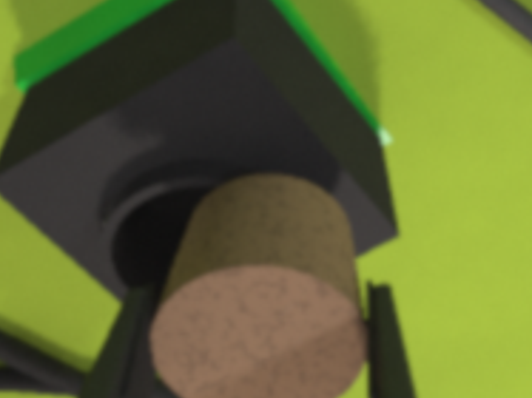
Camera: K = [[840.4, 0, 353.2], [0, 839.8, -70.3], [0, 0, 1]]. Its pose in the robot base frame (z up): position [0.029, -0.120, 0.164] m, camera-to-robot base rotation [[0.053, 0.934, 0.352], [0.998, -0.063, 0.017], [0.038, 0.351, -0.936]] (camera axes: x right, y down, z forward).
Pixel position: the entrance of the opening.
(198, 252)
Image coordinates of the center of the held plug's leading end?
(270, 239)
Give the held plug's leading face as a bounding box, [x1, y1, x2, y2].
[188, 174, 350, 299]
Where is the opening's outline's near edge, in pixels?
(200, 186)
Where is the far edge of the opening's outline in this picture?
(197, 313)
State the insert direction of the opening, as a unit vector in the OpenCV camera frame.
[-0.09, -0.43, 0.90]
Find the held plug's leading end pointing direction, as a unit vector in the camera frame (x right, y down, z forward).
[-0.02, -0.40, 0.92]
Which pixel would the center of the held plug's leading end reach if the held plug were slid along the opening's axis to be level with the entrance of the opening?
(270, 222)
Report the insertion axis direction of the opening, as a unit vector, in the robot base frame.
[-0.09, -0.05, -0.99]
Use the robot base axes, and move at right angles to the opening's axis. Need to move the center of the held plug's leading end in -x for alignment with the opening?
no
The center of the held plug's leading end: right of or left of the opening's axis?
right
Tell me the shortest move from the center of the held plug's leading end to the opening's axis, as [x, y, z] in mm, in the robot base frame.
[5.6, -13.9, 0.2]
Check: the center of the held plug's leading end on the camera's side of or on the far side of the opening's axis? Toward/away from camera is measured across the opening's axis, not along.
camera's side
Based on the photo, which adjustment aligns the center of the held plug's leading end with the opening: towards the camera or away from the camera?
away
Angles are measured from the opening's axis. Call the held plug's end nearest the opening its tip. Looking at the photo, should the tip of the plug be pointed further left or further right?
It should be pointed further left.
